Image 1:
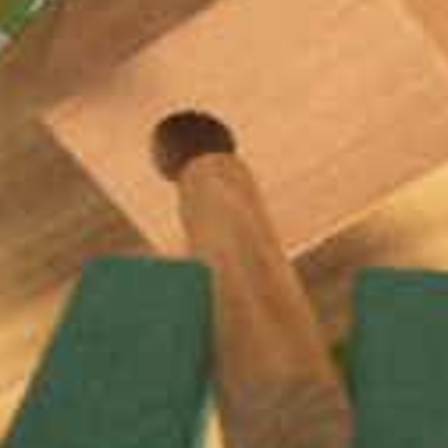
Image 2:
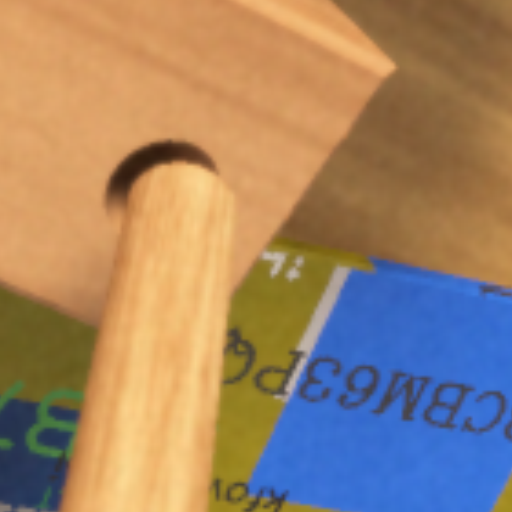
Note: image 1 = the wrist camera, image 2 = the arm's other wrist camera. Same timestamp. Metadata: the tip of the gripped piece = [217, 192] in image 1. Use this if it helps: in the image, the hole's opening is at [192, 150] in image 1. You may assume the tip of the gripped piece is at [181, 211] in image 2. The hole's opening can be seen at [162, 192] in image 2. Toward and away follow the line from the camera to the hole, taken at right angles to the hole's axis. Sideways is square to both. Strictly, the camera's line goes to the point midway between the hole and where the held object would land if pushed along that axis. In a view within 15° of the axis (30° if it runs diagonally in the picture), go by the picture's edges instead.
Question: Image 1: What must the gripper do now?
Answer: Swing the gripped piece's rear end 5° to the left and 22° away from the viewer, pivoting on its tip. Shift the gripped piece 3.3 mm to the left. Then push it straight in.
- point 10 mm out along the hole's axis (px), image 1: [183, 200]
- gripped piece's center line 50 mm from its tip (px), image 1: [257, 328]
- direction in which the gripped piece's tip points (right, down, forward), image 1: [-0.10, -0.05, 0.99]
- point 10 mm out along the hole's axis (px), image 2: [201, 256]
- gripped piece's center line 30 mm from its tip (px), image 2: [142, 456]
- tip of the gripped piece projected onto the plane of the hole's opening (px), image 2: [150, 160]
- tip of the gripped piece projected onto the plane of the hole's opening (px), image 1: [222, 151]
